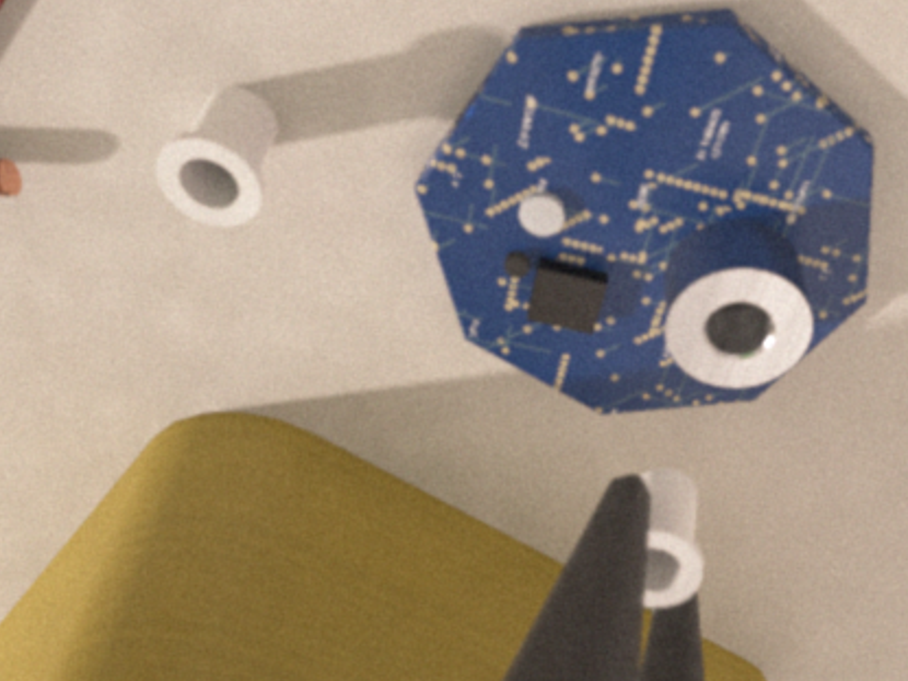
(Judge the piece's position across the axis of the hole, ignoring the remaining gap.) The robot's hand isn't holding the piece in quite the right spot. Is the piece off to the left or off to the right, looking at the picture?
It's off to the left.

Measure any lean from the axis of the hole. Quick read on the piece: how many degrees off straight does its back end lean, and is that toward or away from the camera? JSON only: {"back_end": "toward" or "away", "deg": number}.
{"back_end": "toward", "deg": 13}

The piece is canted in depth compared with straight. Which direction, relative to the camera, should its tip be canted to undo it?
Toward the camera

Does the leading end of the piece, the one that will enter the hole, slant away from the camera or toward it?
away

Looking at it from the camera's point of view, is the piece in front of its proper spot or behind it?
behind

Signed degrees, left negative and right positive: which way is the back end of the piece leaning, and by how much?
-5°

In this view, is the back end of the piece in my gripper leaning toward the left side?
Yes
